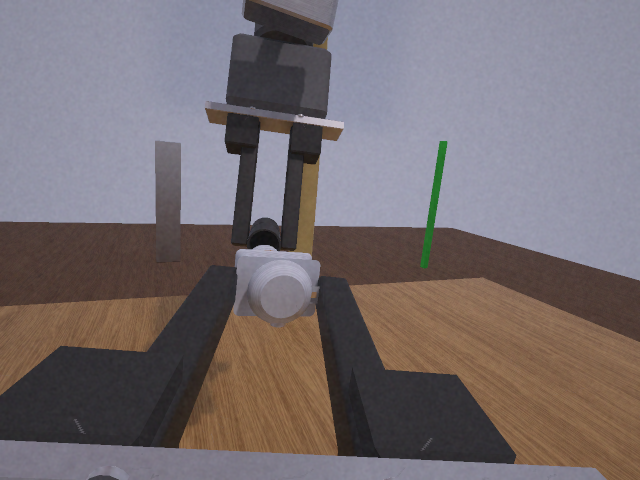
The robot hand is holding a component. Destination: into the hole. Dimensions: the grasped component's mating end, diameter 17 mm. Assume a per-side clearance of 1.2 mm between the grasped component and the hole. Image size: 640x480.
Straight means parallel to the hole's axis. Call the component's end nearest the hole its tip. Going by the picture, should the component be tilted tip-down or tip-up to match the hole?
tip-up

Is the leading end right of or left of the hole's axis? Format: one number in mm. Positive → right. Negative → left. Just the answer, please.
+0.9

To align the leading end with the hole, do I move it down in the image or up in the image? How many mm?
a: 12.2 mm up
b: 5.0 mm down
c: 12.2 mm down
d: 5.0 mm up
b

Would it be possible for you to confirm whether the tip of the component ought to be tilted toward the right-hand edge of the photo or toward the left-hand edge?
It ought to be tilted toward the right-hand edge.

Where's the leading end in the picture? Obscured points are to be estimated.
(263, 261)

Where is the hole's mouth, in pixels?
(264, 245)

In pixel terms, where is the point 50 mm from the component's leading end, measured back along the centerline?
(280, 292)

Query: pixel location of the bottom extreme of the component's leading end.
(264, 276)

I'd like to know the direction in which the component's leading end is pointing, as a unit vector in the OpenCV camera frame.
[-0.27, -0.17, 0.95]

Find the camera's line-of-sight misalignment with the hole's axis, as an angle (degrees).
13°

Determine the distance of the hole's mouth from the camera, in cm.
23.4 cm

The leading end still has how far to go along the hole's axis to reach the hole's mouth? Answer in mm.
Unclear from nearly end-on: probably 49 to 74 mm. A side view would help.

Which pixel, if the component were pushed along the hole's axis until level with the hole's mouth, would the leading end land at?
(265, 237)

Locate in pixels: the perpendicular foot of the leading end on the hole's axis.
(262, 270)
